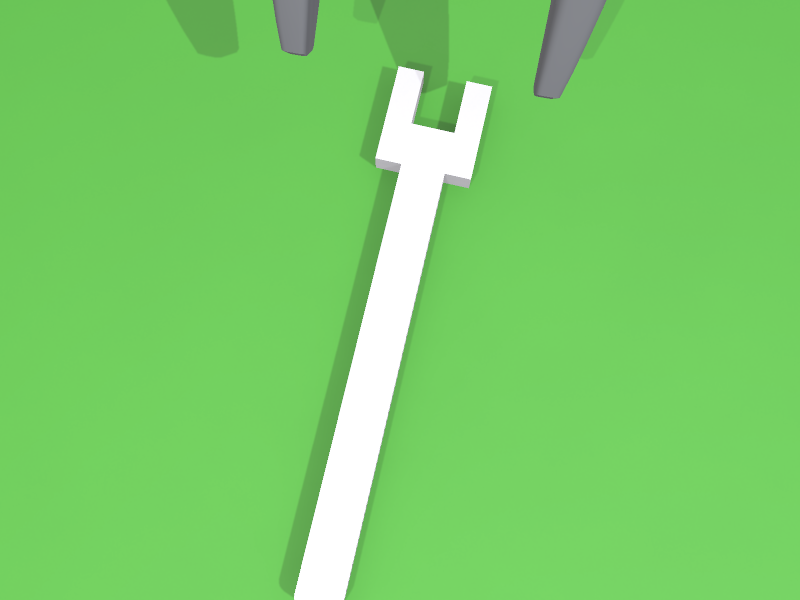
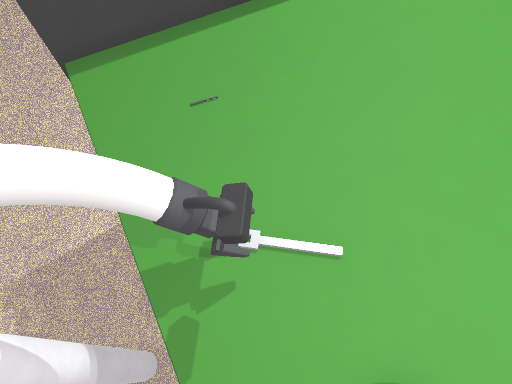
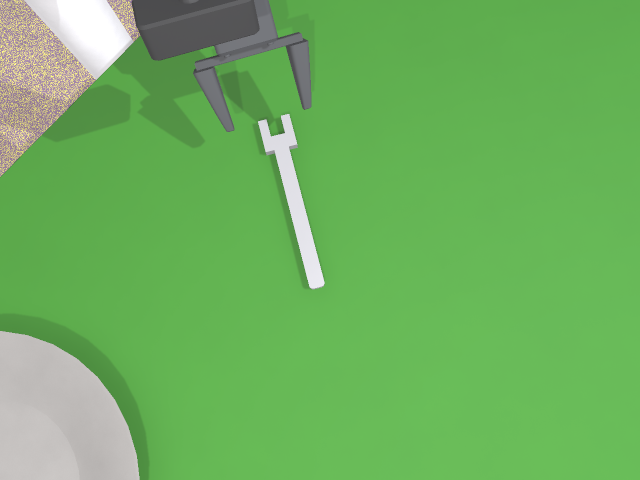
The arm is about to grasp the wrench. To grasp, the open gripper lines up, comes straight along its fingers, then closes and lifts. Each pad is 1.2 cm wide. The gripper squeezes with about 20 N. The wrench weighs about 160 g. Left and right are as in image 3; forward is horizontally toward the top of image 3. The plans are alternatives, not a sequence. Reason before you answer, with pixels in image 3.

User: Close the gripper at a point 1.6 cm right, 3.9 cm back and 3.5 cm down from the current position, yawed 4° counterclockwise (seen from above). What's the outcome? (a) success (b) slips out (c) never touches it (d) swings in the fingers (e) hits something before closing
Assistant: Open fingertips: (258, 188) and (321, 165)
Their height above the table: 1.0 cm
Way in: clear.
The fingers overlap it by 0.4 cm from their tips.
Width at the pads: 1.3 cm
Once gripped, the pads press on it about 10° from head-on.
Weight: about 160 g
Center of mass: (293, 192)
The pads can hold that.
Answer: a

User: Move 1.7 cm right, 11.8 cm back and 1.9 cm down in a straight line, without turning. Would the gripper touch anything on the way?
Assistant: Path of the gripper's tip: (268, 118) to (289, 261)
Height above the table: 4.5 cm to 2.7 cm
Nothing is in the way.
Answer: No.
